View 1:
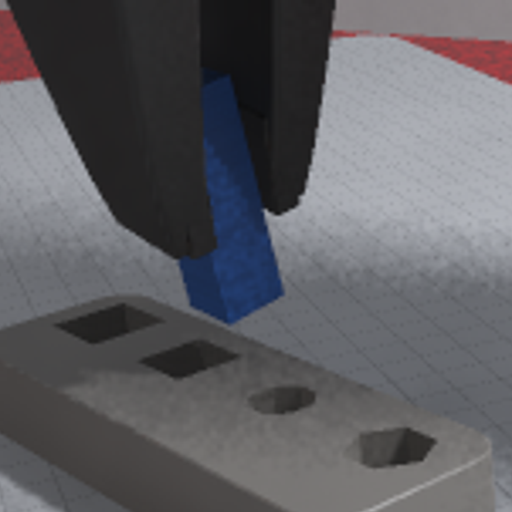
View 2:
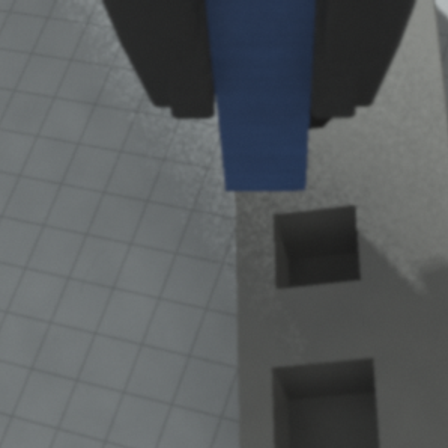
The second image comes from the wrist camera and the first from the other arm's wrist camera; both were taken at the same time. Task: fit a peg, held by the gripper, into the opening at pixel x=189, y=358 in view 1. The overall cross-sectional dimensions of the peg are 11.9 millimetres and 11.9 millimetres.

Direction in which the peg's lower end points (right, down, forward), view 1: [0.16, 0.86, 0.49]
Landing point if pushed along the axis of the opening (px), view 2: [278, 202]
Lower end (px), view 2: [264, 158]
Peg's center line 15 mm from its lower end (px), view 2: [262, 81]
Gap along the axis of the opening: 11.5 mm
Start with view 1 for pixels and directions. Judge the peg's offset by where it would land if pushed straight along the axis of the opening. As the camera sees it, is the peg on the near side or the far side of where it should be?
the near side
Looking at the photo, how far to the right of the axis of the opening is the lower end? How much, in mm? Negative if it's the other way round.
9.6
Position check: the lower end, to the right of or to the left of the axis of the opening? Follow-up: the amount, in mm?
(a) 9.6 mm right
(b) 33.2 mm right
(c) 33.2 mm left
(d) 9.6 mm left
a
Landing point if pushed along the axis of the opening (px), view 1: [244, 361]
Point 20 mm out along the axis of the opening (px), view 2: [295, 169]
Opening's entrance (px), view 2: [316, 246]
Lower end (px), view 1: [237, 300]
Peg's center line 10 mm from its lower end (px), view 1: [224, 250]
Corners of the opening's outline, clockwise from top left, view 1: [136, 360], [200, 338], [242, 356], [177, 380]
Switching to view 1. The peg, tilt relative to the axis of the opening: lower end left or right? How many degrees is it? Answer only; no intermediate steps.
Right, 7°
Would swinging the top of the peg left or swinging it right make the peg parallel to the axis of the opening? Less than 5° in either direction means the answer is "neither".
Right
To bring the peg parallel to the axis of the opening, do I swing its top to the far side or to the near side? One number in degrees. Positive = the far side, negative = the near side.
8
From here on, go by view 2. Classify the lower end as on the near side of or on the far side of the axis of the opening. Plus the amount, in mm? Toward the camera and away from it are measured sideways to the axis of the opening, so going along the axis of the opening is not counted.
Far side, 9.9 mm
